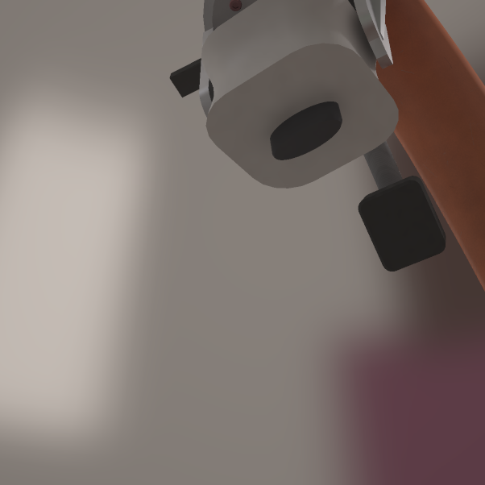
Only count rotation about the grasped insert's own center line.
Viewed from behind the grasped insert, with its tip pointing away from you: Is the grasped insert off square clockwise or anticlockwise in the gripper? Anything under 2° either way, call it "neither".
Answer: Clockwise
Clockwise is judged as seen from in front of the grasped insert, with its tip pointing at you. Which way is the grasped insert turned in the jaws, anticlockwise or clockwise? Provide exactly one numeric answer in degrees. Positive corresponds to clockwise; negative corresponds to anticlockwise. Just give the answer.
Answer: -8
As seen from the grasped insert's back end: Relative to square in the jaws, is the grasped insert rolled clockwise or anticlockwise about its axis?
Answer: Clockwise
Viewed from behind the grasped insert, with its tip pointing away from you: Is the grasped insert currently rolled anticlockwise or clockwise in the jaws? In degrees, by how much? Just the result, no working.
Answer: 8° clockwise
